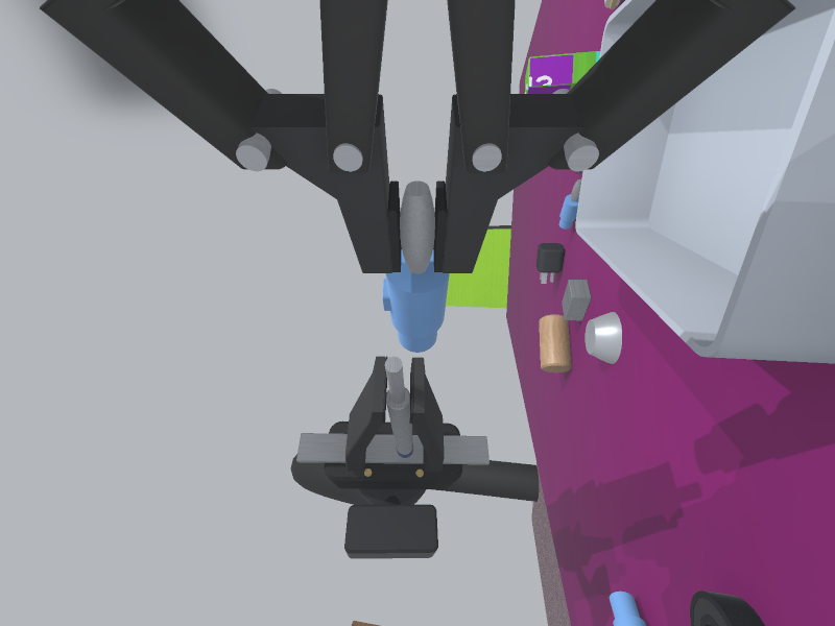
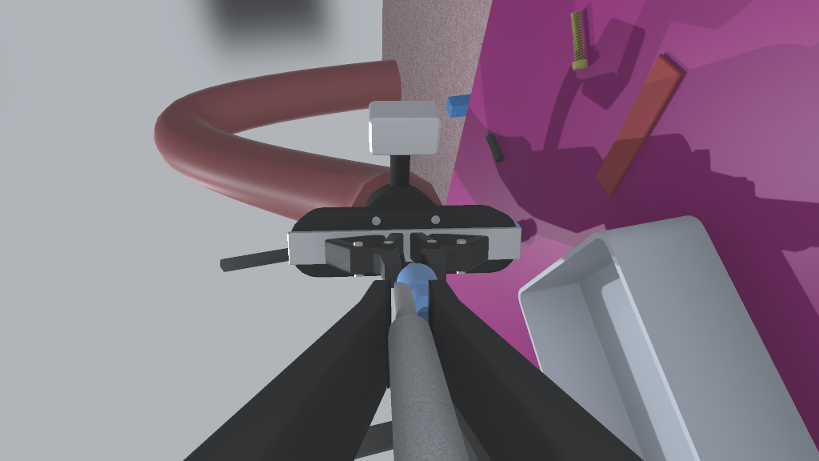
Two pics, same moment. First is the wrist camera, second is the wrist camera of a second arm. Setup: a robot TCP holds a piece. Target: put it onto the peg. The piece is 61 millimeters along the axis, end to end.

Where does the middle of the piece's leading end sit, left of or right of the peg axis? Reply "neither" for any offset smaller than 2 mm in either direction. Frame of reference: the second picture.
Right
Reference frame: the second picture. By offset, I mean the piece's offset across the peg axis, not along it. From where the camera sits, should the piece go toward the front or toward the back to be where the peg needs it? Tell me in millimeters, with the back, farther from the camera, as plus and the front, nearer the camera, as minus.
-11.1 mm
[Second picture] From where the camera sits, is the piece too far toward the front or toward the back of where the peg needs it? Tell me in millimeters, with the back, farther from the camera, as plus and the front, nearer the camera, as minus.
+11.1 mm
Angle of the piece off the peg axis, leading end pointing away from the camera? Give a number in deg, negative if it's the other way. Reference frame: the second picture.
0
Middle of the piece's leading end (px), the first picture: [417, 335]
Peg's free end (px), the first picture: [393, 364]
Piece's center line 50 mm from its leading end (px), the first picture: [417, 229]
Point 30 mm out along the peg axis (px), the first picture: [387, 318]
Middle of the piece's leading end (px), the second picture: [426, 315]
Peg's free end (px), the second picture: [402, 291]
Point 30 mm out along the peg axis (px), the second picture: [398, 267]
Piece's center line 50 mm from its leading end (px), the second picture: [414, 274]
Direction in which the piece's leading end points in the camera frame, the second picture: [0.07, 0.16, -0.98]
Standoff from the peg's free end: 3.2 mm
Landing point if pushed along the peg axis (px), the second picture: [427, 319]
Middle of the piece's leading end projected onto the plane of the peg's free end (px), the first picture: [417, 339]
